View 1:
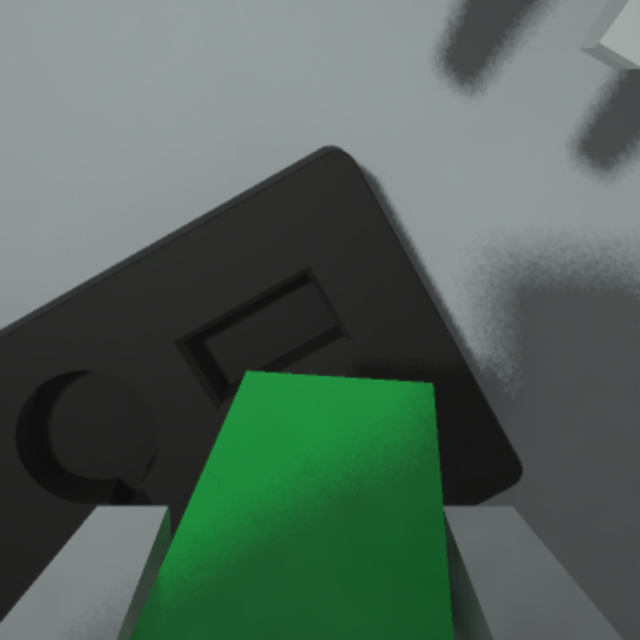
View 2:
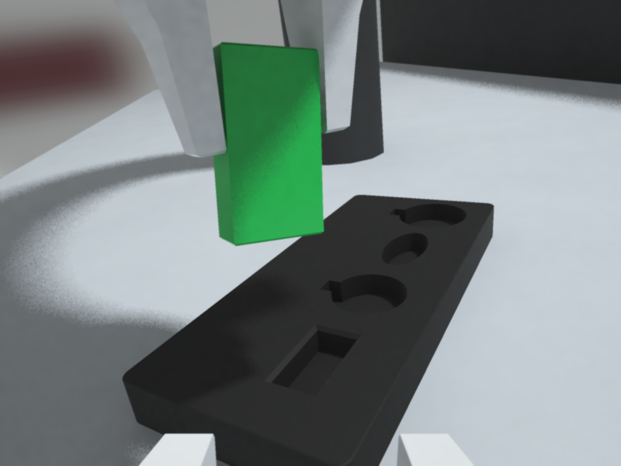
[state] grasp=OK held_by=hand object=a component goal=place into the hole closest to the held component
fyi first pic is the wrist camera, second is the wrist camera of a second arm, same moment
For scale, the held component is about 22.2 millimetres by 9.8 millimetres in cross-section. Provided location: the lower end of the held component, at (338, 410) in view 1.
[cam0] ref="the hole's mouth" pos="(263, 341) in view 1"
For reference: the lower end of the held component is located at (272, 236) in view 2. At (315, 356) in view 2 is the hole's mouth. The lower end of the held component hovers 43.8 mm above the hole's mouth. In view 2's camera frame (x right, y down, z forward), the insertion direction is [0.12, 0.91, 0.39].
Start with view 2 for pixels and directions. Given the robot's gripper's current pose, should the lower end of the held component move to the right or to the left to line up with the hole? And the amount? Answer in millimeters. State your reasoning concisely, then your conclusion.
Leading end at (272, 236), hole at (315, 356)
Gap along the axis ≈ 43.8 mm
Pushed straight in, it lands at (295, 384)
Its miss has a component of 23.8 px to the left
Scale that way ≈ 3.56 px/mm
Offset = 23.8 / 3.56 = 6.7 mm
Answer: right, 6.7 mm
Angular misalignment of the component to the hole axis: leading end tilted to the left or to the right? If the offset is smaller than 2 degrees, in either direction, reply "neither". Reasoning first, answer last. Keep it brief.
Leading end at (272, 236)
30 mm back along its center line: (265, 102)
If it were straight, that would be at (251, 104)
The difference has a component of 13.9 px to the right
At about 4.69 px/mm, that's 13.9 / 4.69 = 3.0 mm
Its rear end leans asin(3.0 / 30) = 6° that way, so its leading end points to the left
Answer: left
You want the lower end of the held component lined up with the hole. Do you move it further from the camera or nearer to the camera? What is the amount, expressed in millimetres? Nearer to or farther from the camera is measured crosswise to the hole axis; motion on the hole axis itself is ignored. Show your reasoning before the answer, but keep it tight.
View 2: leading end at (272, 236), hole at (315, 356)
View 1: leading end at (338, 410), hole at (263, 341)
Let g be the gap along the axis, d the offset away from view 2's camera, and s the offset to the right in view 2
s ≈ -6.7 mm
In view 2 it looks 28.3 mm out along the axis: 0.79 g + 0.61 d + 0.02 s = 28.3
In view 1 it looks 7.6 mm out along the axis: 0.34 g + 0.89 d - 0.32 s = 7.6
Solving: g = 44.3 mm, d = -10.8 mm
Answer: further, 10.8 mm
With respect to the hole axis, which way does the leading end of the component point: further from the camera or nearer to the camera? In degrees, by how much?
nearer, 11 degrees
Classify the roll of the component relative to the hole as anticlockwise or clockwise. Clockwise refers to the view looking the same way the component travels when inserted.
clockwise
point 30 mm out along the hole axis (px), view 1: (257, 412)
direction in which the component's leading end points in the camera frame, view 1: [0.14, -0.29, 0.95]
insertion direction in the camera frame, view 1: [-0.03, -0.16, 0.99]
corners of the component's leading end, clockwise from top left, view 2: (222, 239), (302, 228), (320, 233), (236, 246)
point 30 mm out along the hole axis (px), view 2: (303, 265)
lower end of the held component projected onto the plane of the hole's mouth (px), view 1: (319, 306)
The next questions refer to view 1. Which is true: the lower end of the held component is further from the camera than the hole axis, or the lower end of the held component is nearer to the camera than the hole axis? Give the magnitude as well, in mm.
nearer, 6.2 mm
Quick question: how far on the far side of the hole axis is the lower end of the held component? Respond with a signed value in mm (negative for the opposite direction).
-6.2
